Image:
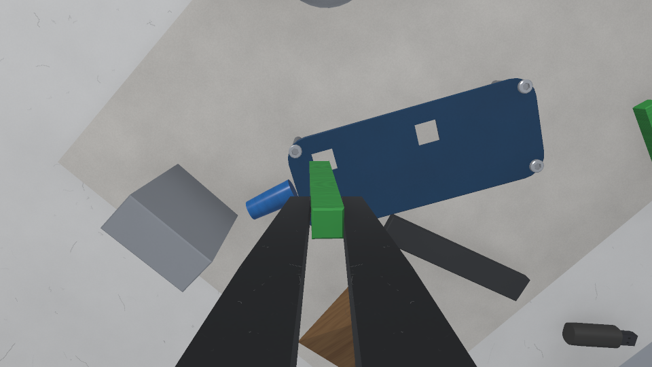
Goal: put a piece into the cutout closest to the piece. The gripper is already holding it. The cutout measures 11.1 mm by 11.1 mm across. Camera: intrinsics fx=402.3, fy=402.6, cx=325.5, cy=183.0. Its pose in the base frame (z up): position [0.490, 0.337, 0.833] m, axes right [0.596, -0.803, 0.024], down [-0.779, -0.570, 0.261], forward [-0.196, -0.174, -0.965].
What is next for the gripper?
Turn the piece 16° counterclockwise, as seen from its rear end. Shift the piece 3 mm right and 2 mm up in the image. Then guide it straight in.
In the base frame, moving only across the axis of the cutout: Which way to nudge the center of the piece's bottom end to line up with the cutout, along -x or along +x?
+x
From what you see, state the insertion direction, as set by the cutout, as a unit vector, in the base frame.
[0.00, 0.00, -1.00]
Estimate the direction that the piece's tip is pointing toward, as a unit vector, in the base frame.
[-0.04, 0.00, -1.00]
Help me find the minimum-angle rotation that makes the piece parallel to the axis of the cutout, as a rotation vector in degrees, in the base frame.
[0, -2, 0]
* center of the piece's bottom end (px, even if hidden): x=319, y=170
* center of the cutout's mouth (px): x=324, y=161
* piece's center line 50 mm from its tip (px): x=323, y=197
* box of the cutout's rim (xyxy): [311, 148, 337, 174]
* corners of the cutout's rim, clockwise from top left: x=311, y=154, x=331, y=148, x=337, y=168, x=317, y=174
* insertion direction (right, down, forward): [-0.02, -0.26, 0.97]
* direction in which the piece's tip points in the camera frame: [-0.05, -0.23, 0.97]
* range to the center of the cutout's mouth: 20.9 cm
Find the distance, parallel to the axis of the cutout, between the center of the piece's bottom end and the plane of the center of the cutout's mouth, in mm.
Hard to tell from nearly end-on: about 5 to 27 mm. A look from the side would help.
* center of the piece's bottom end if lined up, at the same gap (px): x=324, y=166
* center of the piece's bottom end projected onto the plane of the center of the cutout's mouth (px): x=319, y=165
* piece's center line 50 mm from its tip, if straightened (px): x=320, y=201
